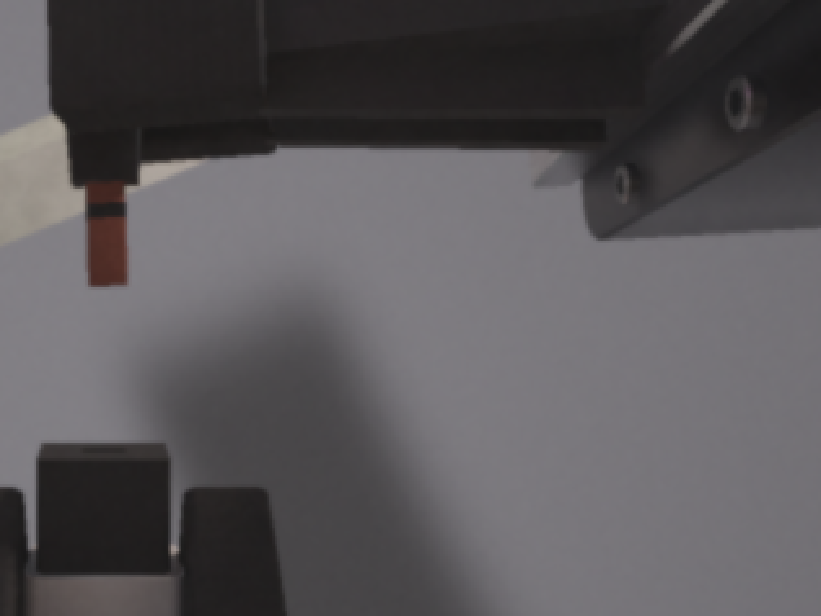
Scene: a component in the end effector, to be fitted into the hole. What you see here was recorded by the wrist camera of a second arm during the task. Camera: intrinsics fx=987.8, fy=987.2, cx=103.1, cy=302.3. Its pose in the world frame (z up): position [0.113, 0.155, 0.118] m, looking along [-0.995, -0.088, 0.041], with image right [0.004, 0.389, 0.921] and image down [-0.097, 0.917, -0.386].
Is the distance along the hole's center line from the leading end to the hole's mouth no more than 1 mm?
no
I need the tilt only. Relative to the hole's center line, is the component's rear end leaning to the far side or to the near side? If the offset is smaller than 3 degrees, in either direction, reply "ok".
far side
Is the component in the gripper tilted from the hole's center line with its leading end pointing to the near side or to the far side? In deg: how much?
7.5 degrees to the near side
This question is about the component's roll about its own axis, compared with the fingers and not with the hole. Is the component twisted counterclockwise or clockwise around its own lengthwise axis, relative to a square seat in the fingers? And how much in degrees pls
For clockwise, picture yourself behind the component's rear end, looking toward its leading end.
Can't tell exactly from this view: probably between 1.0 degrees clockwise and 29.0 degrees counterclockwise. I'd look again from closer, or from another side.
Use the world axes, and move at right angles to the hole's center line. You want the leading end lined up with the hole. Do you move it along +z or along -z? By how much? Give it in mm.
0.3 mm -z
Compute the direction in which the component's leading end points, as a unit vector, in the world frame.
[0.01, 0.93, -0.36]
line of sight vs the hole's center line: 79.9 degrees
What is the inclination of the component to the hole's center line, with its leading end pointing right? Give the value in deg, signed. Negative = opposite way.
1.6
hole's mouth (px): x=103, y=450
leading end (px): x=108, y=286
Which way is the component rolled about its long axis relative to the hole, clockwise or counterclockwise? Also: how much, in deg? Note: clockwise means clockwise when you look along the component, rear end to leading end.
Can't tell exactly from this view: somewhere between 11.0 degrees clockwise and 19.0 degrees counterclockwise. A closer look or another angle would help.
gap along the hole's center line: 19.7 mm
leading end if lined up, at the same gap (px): x=103, y=285
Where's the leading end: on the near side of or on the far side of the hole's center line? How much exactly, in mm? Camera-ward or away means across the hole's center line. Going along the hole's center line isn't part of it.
3.3 mm to the near side
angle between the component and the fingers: 90.0 degrees
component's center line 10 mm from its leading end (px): x=105, y=201
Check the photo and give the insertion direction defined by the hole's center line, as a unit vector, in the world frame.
[-0.12, 0.91, -0.39]
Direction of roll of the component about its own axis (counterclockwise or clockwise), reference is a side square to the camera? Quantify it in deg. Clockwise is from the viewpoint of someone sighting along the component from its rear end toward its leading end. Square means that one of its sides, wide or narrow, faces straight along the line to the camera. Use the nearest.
Can't tell exactly from this view: somewhere between 18.0 degrees clockwise and 12.0 degrees counterclockwise. A closer look or another angle would help.
